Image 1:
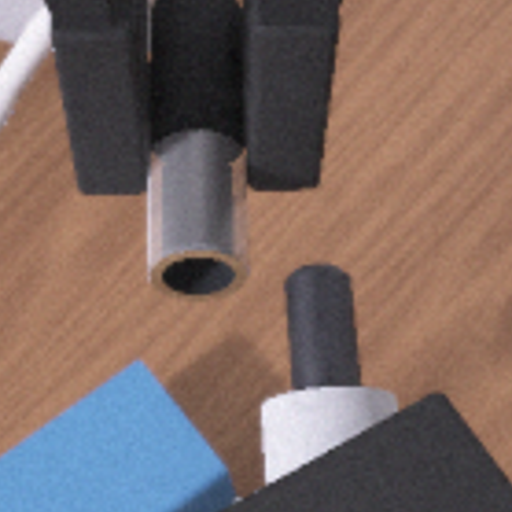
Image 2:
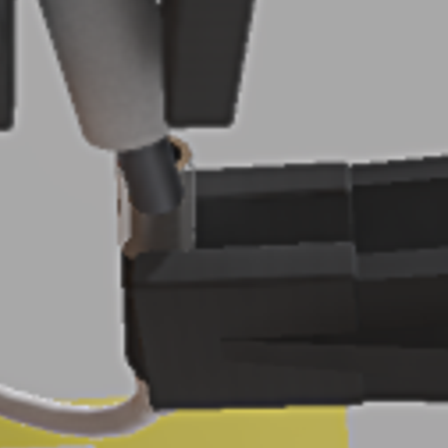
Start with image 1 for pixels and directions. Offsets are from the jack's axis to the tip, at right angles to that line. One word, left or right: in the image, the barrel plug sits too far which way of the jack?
right

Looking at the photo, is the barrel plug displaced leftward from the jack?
No

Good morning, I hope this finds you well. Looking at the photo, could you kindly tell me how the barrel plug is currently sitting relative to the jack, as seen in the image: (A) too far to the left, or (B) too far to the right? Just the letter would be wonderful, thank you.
B

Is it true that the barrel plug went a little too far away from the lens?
No

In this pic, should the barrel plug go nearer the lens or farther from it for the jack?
Farther

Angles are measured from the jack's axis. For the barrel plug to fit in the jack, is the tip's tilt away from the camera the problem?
No
